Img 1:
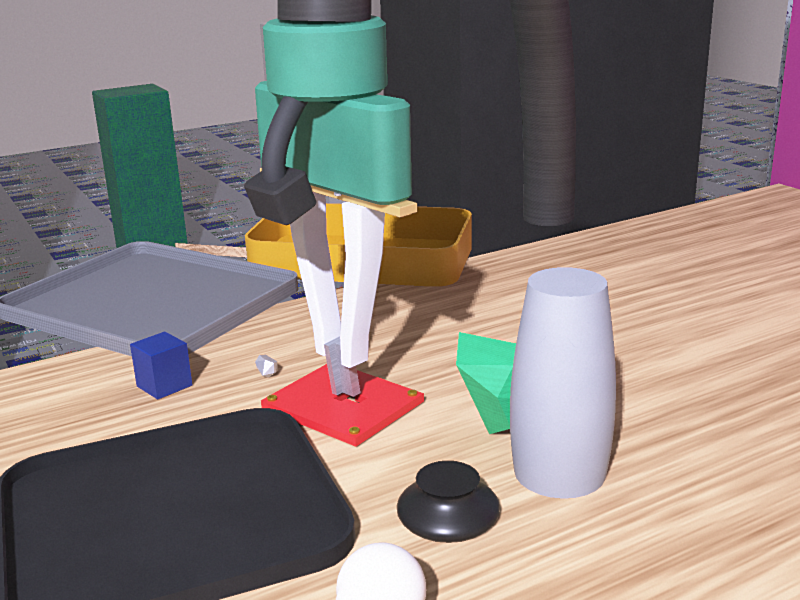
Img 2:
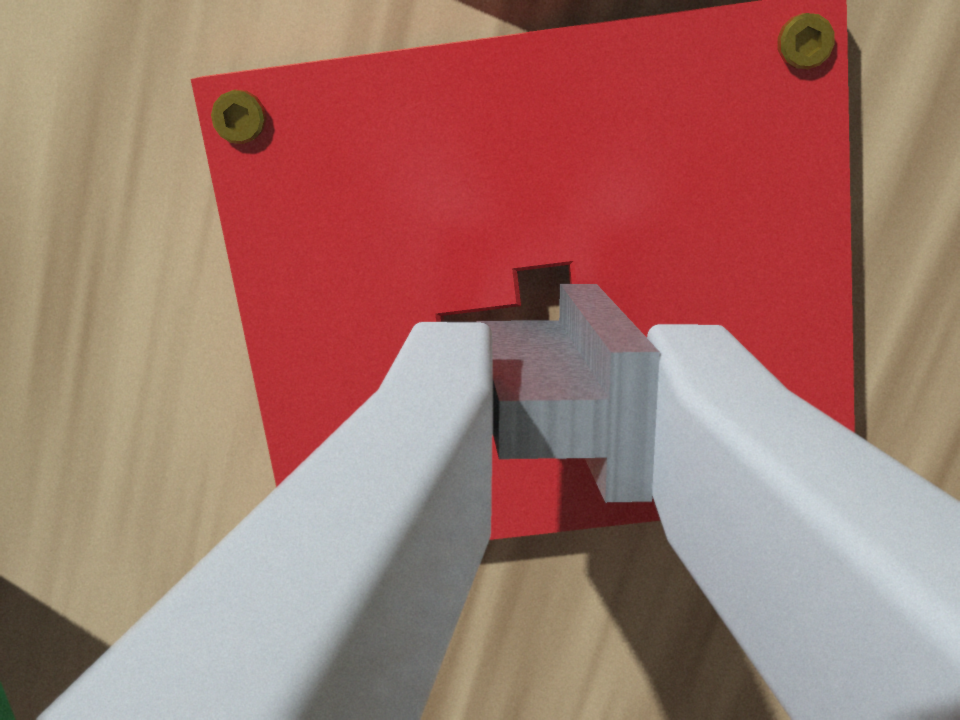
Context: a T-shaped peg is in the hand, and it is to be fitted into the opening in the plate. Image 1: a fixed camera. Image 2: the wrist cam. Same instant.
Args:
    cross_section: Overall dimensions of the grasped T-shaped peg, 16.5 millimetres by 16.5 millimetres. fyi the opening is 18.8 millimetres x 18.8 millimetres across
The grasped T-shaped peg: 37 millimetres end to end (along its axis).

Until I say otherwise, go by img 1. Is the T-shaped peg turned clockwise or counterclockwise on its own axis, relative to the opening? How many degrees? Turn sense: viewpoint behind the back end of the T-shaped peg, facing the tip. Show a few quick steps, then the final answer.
Across its tip, its midline runs from [339, 396] to [358, 386]
Matched to the opening, that would run from [341, 396] to [356, 386]
So it's rolled about 8° clockwise
=> Clockwise, 8°
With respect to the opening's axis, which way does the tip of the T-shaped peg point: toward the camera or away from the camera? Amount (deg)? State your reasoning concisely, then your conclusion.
Tip at [349, 391]
10 mm back along its center line: [346, 378]
If it were straight, that would be at [348, 378]
The difference has a component of 0.1 px away from the camera
At about 0.69 px/mm, that's 0.1 / 0.69 = 0.1 mm
Its back end leans asin(0.1 / 10) = 1° that way, so its tip points toward the camera
=> Toward, 1°
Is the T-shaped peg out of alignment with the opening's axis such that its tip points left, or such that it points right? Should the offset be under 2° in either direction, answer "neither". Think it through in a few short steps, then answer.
Tip at [349, 391]
10 mm back along its center line: [346, 378]
If it were straight, that would be at [348, 378]
The difference has a component of 1.4 px left
At about 1.48 px/mm, that's 1.4 / 1.48 = 0.9 mm
Its back end leans asin(0.9 / 10) = 5° that way, so its tip points right
=> Right
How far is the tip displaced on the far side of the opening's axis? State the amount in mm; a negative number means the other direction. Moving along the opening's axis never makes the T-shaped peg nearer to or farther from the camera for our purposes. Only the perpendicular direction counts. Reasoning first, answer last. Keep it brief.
Img 1: tip at [349, 391], opening at [352, 396]
Img 2: tip at [535, 342], opening at [510, 338]
Let g be the gap along the axis, d the offset away from img 1's camera, and s the offset to the right in img 1
s ≈ -2.3 mm
In img 1 it looks 3.2 mm out along the axis: 0.88 g + 0.48 d = 3.2
In img 2 it looks 3.4 mm across the axis (right is positive): 0.72 d - 0.69 s = 3.4
Solving: g = 2.3 mm, d = 2.5 mm
=> 2.5
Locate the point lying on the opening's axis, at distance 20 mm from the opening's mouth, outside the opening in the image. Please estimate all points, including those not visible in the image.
[351, 369]
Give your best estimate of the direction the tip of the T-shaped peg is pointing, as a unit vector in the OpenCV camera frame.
[0.13, 0.91, 0.38]
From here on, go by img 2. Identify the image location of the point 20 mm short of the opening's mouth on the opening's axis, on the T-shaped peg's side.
[513, 387]
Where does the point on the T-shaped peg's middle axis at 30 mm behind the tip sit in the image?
[567, 408]
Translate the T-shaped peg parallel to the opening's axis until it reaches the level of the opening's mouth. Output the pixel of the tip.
[535, 338]
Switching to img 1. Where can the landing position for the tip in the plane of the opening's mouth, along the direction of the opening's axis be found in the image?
[349, 394]
